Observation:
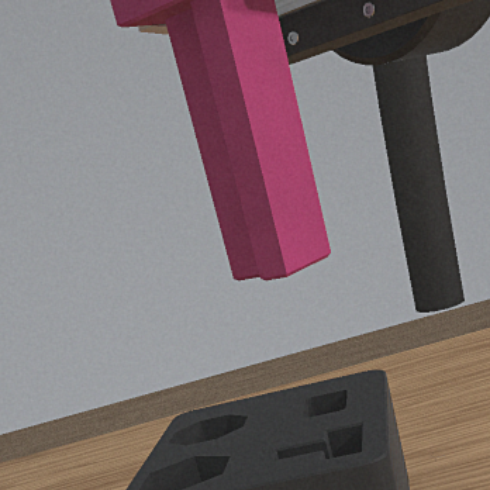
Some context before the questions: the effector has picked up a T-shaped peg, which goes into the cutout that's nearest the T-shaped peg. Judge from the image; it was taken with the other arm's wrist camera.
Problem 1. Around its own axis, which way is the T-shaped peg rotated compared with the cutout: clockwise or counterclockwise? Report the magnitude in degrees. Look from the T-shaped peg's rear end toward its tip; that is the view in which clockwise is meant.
Clockwise, 27.2°
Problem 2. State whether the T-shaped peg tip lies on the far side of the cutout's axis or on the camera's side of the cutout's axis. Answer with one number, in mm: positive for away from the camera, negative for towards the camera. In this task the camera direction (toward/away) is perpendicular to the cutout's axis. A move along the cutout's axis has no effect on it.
+0.3
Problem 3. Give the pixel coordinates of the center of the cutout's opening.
(317, 445)
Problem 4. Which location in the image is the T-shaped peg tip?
(274, 273)
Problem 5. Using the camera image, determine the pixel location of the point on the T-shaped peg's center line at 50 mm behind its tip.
(238, 125)
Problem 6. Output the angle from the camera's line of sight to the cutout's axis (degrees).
72.2°
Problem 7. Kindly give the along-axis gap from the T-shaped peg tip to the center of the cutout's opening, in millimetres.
66.0 mm
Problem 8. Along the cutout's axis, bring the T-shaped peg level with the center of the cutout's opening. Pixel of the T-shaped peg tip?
(317, 445)
